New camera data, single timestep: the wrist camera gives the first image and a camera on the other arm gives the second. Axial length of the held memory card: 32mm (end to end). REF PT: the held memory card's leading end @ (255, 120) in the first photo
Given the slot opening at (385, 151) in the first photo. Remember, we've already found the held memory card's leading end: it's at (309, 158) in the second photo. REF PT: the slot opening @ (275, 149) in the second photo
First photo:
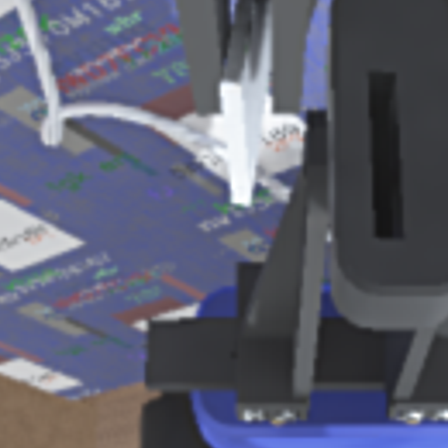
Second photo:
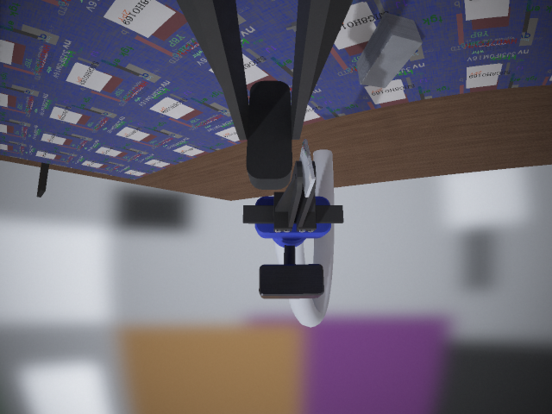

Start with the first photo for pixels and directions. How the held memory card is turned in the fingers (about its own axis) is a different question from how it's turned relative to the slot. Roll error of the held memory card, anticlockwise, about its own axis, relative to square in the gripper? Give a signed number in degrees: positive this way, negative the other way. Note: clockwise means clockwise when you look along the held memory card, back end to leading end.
-8
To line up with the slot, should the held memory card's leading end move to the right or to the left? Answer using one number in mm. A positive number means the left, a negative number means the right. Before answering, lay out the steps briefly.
Leading end at (255, 120), slot at (385, 151)
Gap along the axis ≈ 9.6 mm
Pushed straight in, it lands at (256, 152)
Its miss has a component of 128.5 px to the left
Scale that way ≈ 7.23 px/mm
Offset = 128.5 / 7.23 = 17.8 mm
Final answer: -17.8
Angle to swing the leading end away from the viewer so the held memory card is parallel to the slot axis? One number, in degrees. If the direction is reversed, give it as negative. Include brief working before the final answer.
Leading end at (255, 120)
20 mm back along its center line: (251, 42)
If it were straight, that would be at (252, 39)
The difference has a component of 3.0 px toward the viewer
At about 7.41 px/mm, that's 3.0 / 7.41 = 0.4 mm
Its back end leans asin(0.4 / 20) = 1° that way, so its leading end points away from the viewer
Final answer: -1
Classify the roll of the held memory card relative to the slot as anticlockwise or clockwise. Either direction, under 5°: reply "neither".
Clockwise
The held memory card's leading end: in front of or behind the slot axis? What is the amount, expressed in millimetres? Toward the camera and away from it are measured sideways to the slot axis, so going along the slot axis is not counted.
1.9 mm in front
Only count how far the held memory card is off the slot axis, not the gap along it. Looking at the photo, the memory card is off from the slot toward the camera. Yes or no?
Yes
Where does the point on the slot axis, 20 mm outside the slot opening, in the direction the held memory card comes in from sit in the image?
(400, 80)
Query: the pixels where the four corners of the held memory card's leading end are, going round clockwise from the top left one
(260, 41), (276, 43), (249, 205), (233, 203)
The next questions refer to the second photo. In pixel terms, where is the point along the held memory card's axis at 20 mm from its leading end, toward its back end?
(305, 172)
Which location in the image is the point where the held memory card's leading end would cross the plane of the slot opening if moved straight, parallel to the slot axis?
(311, 150)
